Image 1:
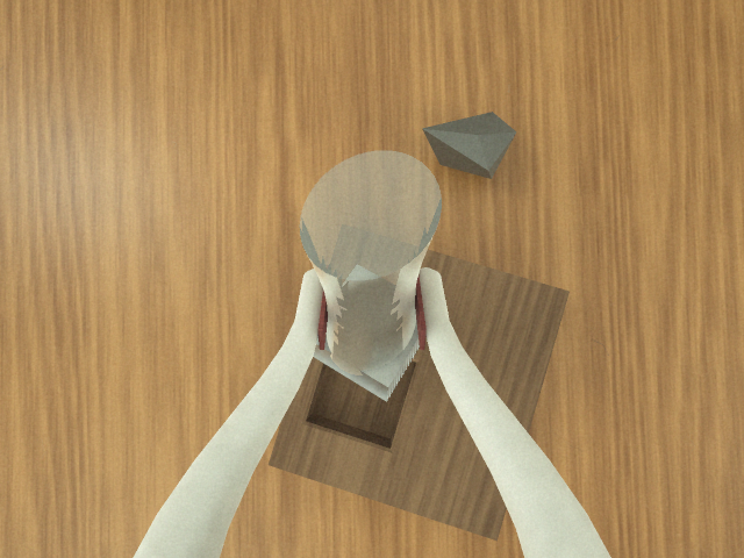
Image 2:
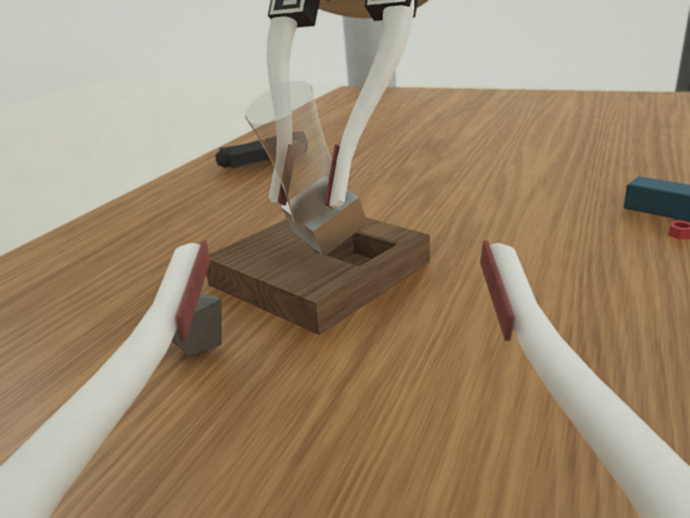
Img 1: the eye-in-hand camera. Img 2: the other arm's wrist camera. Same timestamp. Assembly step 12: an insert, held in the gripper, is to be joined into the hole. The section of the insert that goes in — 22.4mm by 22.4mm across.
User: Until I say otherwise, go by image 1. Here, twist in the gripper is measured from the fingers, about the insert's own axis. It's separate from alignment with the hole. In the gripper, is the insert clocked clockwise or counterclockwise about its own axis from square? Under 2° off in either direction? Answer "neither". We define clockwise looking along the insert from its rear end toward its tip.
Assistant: Clockwise
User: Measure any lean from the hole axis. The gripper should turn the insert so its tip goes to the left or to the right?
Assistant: So the tip goes to the right.
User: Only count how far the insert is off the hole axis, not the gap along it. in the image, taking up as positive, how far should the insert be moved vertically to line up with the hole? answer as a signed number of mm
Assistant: -14.9 mm
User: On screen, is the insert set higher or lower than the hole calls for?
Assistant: higher
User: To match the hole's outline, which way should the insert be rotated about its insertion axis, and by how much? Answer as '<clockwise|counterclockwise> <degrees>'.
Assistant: counterclockwise 14
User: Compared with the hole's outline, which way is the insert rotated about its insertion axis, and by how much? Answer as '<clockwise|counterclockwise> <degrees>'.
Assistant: clockwise 14
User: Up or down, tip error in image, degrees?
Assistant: Down 23°
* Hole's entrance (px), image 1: (360, 392)
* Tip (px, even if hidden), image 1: (371, 343)
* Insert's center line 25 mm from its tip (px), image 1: (371, 304)
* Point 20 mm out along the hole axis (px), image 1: (354, 405)
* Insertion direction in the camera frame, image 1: [0.05, 0.05, 1.00]
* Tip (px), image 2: (330, 228)
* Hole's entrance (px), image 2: (355, 246)
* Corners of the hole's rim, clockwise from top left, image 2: (313, 249), (352, 229), (397, 243), (359, 265)
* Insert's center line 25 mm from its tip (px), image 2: (311, 181)
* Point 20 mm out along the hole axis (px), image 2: (353, 202)
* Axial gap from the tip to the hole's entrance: 14.1 mm
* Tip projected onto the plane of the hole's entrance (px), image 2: (332, 260)
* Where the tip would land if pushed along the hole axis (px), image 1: (374, 339)
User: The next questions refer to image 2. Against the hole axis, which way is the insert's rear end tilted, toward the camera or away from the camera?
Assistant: Toward
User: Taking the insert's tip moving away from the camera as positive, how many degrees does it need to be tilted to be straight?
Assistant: -20°
